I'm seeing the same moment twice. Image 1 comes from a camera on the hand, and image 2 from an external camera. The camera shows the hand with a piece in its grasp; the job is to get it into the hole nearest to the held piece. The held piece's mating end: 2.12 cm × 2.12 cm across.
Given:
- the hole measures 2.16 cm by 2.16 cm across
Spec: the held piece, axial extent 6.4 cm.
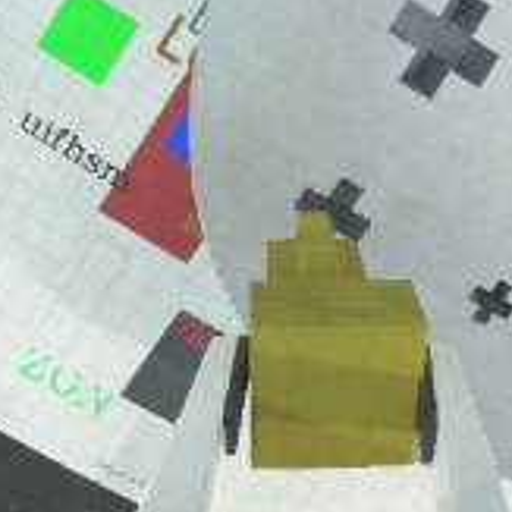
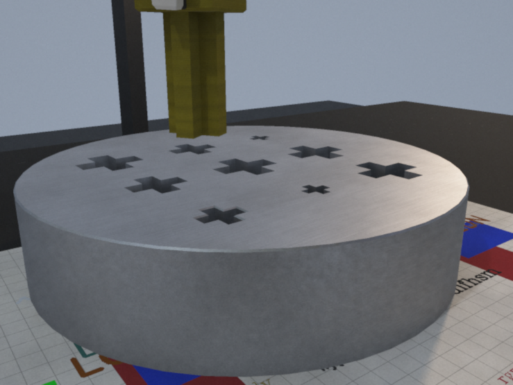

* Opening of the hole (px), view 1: [332, 215]
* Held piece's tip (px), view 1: [310, 253]
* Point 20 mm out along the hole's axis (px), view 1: [340, 244]
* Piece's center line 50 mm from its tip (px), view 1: [329, 361]
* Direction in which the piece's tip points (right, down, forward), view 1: [-0.04, -0.27, 0.96]
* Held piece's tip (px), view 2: [198, 132]
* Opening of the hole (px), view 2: [221, 214]
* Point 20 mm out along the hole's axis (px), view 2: [220, 168]
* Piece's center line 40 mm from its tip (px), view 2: [193, 24]
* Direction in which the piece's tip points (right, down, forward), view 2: [0.00, 0.95, 0.31]
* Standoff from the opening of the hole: 36.4 mm
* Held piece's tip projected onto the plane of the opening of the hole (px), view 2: [201, 220]
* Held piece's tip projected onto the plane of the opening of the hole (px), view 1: [301, 199]

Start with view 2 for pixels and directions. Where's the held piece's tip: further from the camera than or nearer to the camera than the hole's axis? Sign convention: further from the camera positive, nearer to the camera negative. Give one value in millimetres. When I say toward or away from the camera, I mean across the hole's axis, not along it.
-5.9

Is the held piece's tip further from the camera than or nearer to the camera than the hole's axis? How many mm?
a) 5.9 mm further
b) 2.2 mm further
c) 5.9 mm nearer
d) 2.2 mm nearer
c

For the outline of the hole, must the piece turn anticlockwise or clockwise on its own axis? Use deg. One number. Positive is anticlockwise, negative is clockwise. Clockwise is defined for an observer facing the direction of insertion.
-30

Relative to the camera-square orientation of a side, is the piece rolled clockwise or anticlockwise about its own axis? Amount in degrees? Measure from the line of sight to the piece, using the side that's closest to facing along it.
Clockwise, 27°
